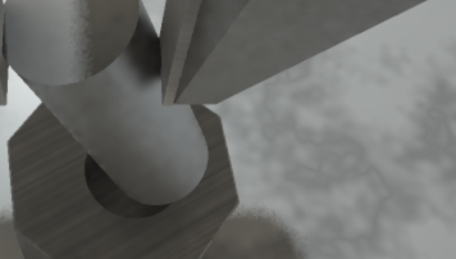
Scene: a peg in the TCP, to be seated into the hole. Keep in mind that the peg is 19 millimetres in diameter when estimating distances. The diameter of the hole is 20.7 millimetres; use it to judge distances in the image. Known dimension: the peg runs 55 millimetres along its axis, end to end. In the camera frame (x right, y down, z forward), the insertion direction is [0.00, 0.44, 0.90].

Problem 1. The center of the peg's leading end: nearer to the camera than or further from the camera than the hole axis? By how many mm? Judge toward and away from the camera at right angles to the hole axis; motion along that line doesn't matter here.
nearer, 0.5 mm

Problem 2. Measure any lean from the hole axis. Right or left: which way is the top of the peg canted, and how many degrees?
Left, 17 degrees

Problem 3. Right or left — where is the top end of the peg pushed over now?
It is pushed over to the left.
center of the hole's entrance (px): (134, 169)
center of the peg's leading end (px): (158, 156)
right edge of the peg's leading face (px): (207, 163)
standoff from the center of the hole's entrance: 12.2 mm
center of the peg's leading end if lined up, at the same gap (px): (138, 149)
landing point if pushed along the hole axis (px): (152, 176)
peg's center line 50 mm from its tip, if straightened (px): (193, 27)
